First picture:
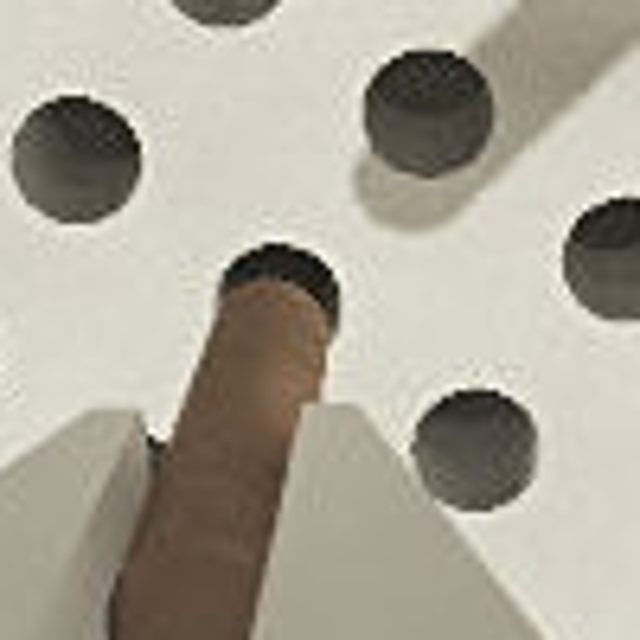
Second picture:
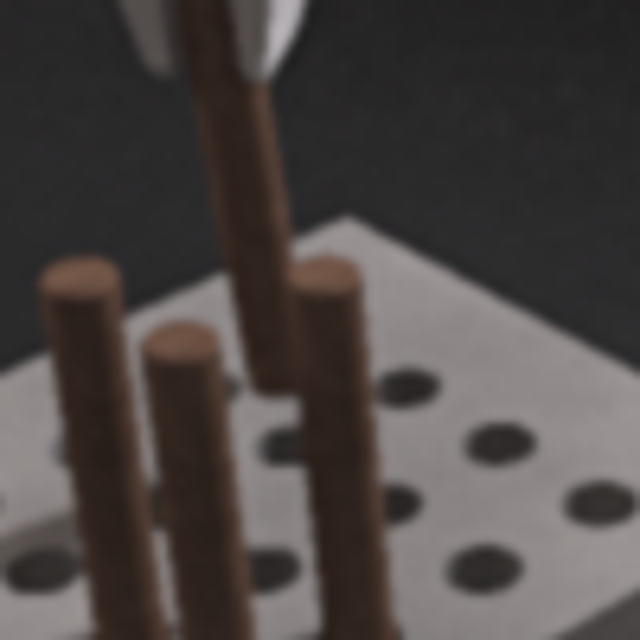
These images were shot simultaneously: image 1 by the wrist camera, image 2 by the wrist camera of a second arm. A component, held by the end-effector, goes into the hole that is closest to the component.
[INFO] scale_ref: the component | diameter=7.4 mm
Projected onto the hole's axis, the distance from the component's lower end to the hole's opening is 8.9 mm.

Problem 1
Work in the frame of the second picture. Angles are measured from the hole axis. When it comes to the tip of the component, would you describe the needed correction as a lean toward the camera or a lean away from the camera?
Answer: Toward
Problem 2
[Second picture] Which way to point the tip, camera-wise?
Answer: Toward the camera.
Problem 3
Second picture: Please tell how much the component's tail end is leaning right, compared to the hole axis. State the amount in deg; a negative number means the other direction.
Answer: -2.9
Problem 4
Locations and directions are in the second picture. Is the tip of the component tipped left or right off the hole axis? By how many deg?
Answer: Right, 2.9 degrees
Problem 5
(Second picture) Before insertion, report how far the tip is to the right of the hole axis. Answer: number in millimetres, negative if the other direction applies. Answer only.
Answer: -0.3
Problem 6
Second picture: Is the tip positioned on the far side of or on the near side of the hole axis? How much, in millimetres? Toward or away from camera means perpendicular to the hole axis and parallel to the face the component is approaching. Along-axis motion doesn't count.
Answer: Near side, 0.8 mm
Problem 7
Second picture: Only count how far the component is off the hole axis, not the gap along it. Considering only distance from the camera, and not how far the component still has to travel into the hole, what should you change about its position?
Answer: Move it farther from the camera
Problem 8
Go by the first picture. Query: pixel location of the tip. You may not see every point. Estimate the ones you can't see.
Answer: (270, 336)
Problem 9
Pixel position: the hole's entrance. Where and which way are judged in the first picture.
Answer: (277, 307)
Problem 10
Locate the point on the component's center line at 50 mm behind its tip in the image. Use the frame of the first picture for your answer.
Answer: (215, 556)
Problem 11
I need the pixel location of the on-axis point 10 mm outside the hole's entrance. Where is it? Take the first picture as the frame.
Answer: (268, 354)
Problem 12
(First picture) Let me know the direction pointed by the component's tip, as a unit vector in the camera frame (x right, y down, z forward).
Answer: [0.01, -0.07, 1.00]
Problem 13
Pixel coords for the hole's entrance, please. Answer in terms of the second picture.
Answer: (291, 445)
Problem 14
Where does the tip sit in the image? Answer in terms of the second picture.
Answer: (281, 381)
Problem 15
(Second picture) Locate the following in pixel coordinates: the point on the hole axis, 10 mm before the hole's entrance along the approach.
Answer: (282, 369)
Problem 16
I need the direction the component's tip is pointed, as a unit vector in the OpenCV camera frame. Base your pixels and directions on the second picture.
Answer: [0.10, 0.82, 0.57]
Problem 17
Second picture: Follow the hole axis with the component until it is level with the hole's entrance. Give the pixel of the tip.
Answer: (288, 450)
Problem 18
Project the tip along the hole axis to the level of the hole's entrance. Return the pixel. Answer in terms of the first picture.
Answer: (278, 294)
